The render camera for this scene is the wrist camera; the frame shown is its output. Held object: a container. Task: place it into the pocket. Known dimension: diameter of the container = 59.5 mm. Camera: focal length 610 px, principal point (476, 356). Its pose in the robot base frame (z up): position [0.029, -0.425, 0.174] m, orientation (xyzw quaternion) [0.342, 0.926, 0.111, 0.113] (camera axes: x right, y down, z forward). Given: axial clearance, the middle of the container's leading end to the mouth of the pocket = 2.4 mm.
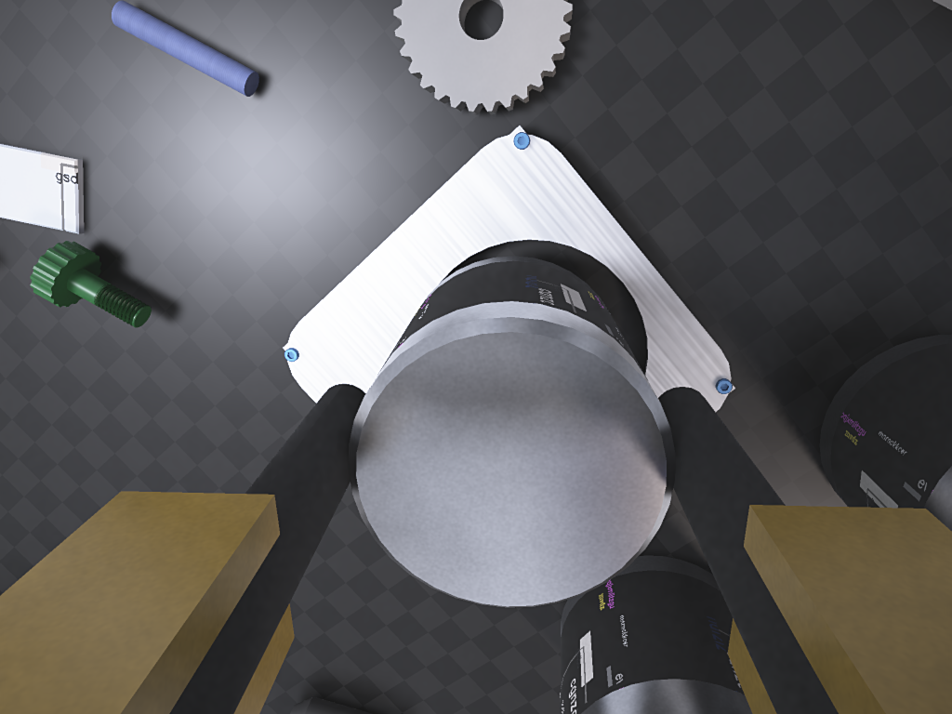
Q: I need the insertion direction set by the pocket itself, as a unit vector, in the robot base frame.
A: [0.00, 0.00, -1.00]

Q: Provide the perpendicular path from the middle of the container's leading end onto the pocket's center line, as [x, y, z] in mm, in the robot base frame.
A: [-4.1, 2.5, 0.0]

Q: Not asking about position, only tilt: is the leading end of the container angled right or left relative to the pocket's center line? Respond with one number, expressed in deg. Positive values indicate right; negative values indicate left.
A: -4

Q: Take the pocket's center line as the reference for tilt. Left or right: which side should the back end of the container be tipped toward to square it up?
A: Left

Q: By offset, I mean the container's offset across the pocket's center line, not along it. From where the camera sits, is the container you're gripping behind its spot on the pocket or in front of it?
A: Behind

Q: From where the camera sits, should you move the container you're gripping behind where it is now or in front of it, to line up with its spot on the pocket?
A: In front

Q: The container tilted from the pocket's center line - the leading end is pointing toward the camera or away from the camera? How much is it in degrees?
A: toward, 2°

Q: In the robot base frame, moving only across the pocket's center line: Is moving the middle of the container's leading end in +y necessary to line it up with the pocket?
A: yes

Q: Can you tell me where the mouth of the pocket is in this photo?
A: (529, 356)

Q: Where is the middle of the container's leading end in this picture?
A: (512, 360)

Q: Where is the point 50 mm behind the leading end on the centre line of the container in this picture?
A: (509, 442)

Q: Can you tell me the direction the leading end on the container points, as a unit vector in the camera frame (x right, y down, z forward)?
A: [0.06, -0.32, 0.94]

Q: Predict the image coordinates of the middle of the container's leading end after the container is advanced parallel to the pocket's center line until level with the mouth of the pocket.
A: (512, 358)

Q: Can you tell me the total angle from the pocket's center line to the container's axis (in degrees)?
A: 5°
